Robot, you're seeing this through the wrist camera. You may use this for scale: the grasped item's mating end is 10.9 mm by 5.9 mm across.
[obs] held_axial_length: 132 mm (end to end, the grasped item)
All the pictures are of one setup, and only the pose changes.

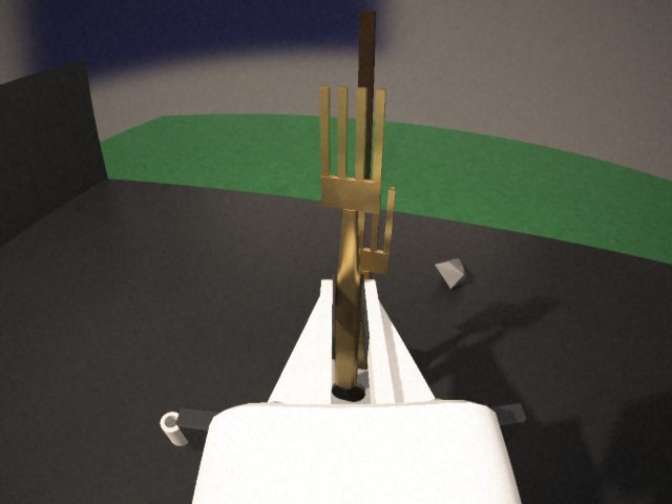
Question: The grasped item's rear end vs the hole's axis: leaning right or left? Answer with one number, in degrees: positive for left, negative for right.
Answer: +0.2
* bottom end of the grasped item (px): (345, 386)
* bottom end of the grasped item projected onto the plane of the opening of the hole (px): (345, 389)

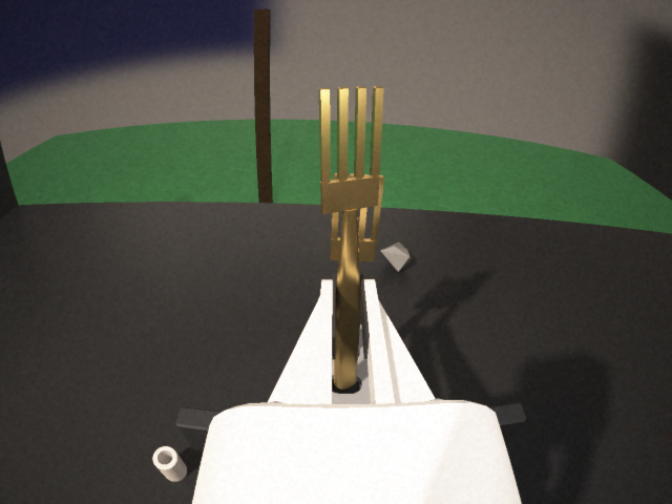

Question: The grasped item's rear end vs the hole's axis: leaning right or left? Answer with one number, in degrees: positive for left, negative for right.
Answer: +2.5
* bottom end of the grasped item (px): (345, 386)
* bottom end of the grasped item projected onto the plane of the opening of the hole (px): (345, 386)

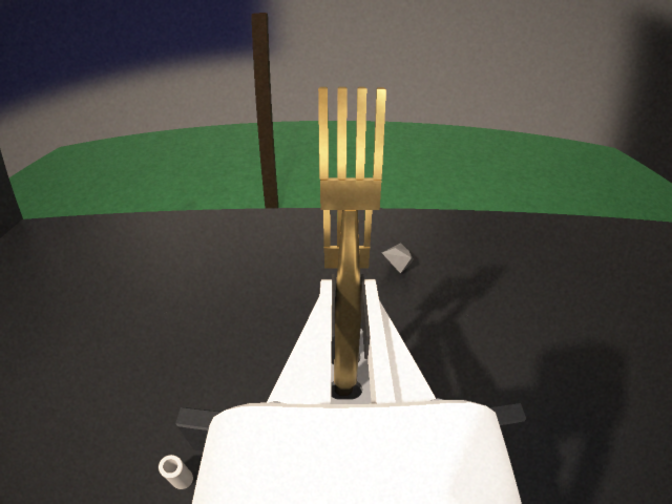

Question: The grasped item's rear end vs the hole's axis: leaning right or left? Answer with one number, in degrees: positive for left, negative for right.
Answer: 0.0
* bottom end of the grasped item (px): (345, 386)
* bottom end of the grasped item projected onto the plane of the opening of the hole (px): (345, 389)

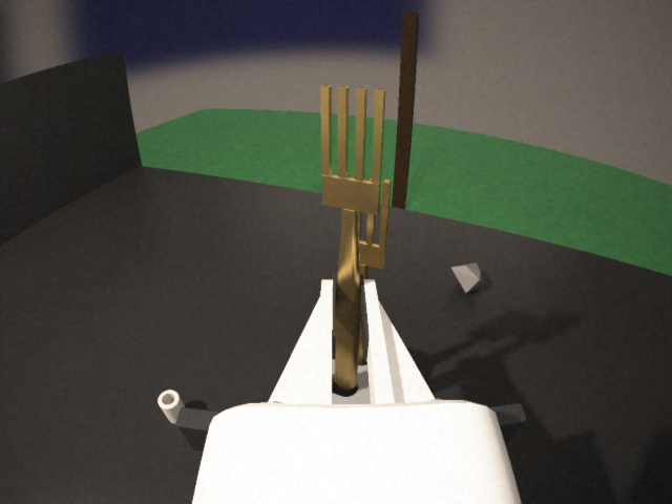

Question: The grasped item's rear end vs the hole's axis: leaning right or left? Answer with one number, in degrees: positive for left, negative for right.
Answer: 0.0
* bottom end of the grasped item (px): (345, 386)
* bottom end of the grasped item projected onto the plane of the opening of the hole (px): (345, 386)

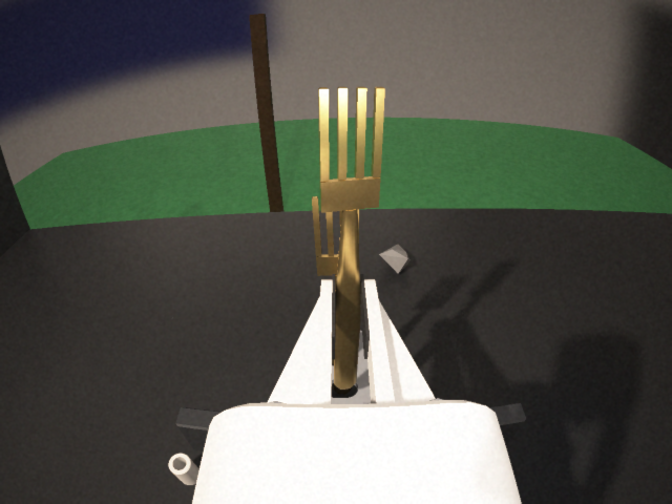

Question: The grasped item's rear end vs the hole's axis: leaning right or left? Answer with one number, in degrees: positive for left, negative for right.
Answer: -1.9
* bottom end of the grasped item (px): (345, 386)
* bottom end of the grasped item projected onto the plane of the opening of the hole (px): (345, 398)

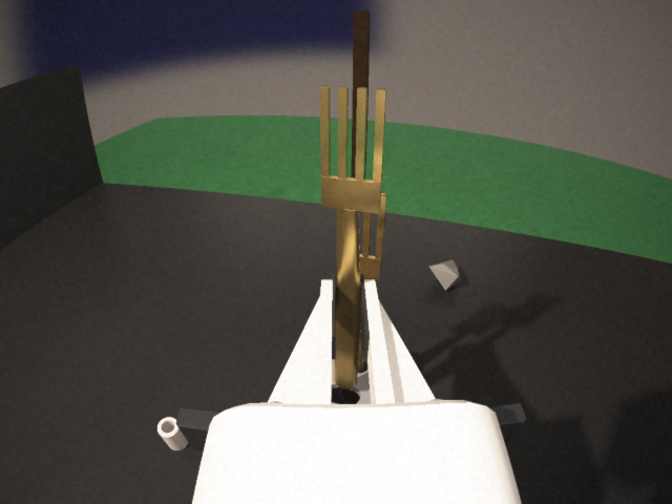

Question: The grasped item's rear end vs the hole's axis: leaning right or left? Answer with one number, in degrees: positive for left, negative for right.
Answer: -0.1
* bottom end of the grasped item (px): (345, 386)
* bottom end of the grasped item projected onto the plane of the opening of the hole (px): (345, 392)

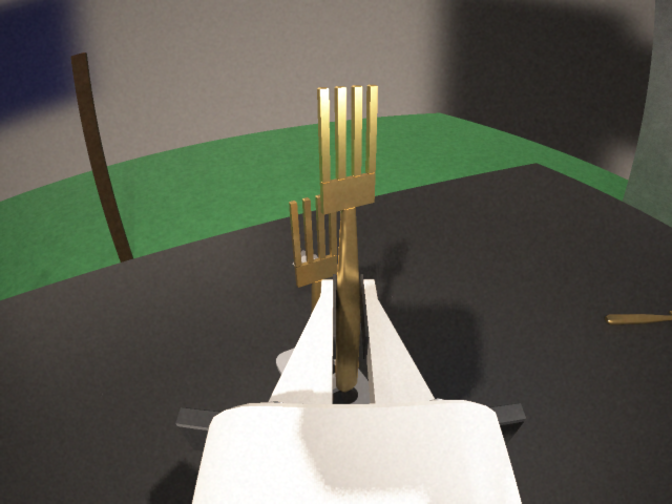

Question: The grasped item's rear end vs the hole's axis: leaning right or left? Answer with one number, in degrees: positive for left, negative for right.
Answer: -0.1
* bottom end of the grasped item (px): (346, 388)
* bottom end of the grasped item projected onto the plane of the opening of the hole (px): (346, 396)

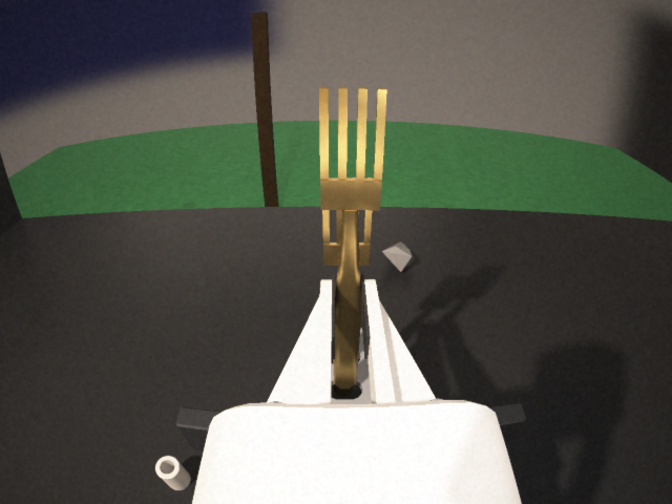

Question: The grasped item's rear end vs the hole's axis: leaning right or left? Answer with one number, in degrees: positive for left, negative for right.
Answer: -0.2
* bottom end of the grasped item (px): (344, 386)
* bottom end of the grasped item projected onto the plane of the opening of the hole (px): (344, 386)
